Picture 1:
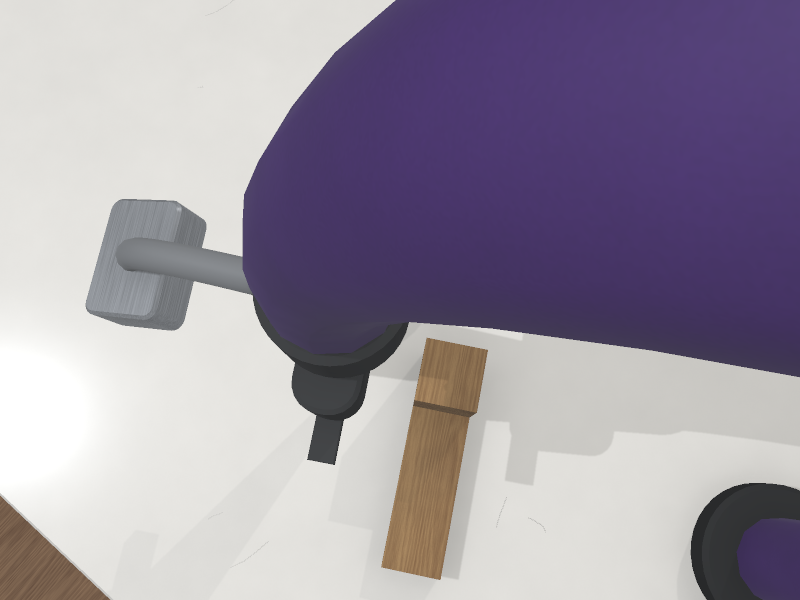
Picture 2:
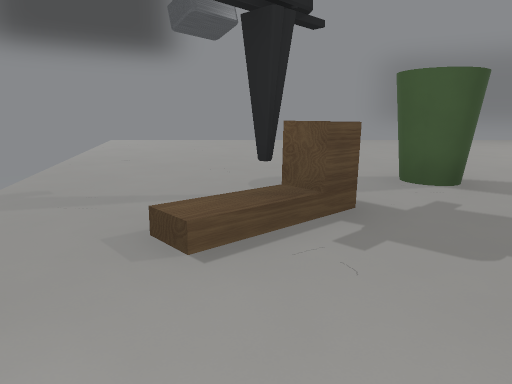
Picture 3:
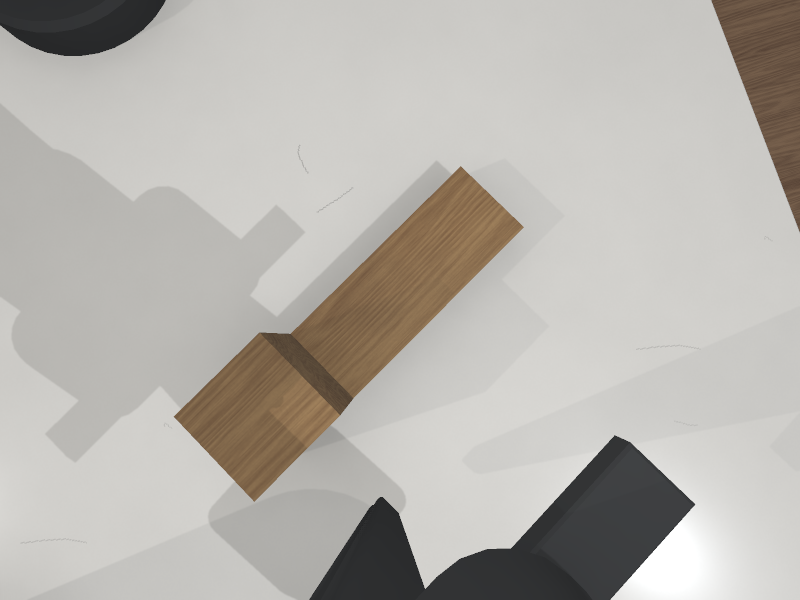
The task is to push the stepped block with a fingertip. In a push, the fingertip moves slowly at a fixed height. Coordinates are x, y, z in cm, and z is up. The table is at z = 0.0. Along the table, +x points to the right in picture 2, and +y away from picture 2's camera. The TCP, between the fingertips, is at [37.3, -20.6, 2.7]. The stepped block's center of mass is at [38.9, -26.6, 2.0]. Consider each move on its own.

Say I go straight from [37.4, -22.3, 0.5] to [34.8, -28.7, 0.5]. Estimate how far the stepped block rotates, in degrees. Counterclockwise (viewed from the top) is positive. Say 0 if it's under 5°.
9

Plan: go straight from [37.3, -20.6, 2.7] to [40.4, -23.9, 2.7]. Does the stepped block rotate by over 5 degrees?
Yes.

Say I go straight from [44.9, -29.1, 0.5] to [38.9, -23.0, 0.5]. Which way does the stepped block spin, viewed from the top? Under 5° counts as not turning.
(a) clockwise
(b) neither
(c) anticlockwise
c
